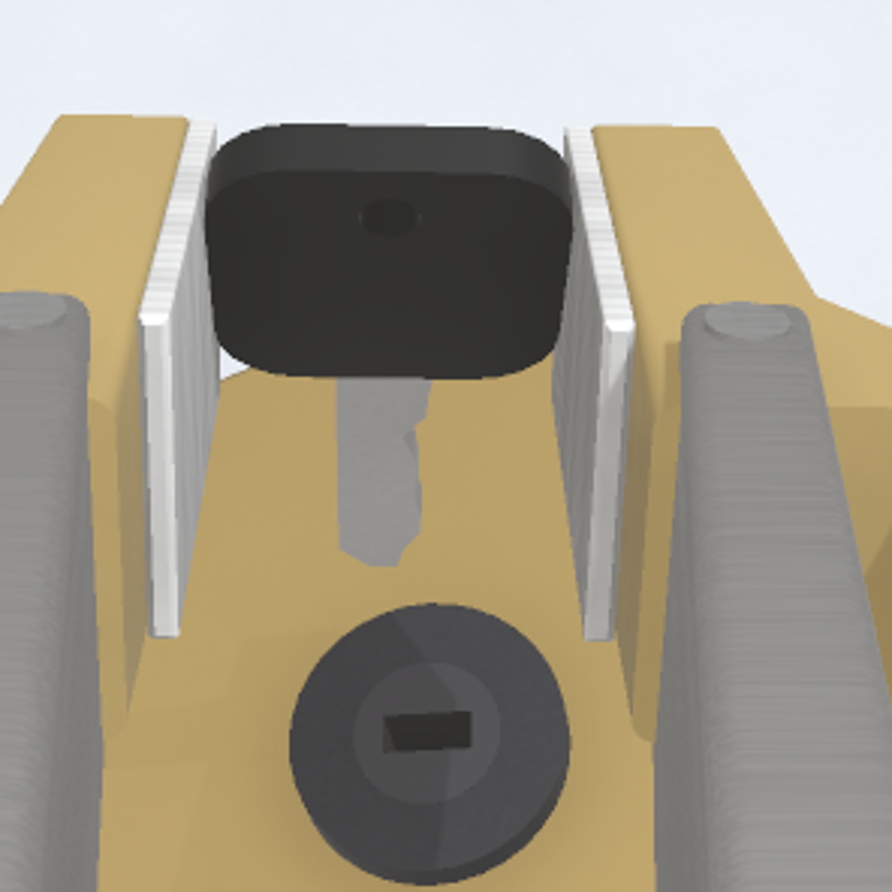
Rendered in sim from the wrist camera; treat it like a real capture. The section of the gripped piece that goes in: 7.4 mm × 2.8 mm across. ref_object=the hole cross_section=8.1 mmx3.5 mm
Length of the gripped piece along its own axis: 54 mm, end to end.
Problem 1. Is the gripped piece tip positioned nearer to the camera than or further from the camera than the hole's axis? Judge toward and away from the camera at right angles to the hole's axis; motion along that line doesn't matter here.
further
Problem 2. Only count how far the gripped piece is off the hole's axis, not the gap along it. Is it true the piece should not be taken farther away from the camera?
Yes
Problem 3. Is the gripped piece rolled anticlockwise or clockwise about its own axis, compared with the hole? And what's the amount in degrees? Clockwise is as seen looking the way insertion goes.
0°
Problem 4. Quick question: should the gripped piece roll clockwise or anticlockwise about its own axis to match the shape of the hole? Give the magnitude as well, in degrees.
0°
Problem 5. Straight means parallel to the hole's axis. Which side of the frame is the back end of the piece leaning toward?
Right
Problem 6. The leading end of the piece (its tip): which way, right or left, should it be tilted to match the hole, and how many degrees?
Right, 9°
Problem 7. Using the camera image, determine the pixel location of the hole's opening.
(427, 731)
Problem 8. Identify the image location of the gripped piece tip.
(383, 551)
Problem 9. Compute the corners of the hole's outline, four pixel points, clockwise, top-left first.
(382, 716), (471, 710), (472, 748), (382, 753)
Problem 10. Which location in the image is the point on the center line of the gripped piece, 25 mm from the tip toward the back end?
(386, 392)
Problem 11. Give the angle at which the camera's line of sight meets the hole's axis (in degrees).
23
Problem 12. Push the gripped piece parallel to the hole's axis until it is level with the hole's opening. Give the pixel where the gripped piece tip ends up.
(419, 659)
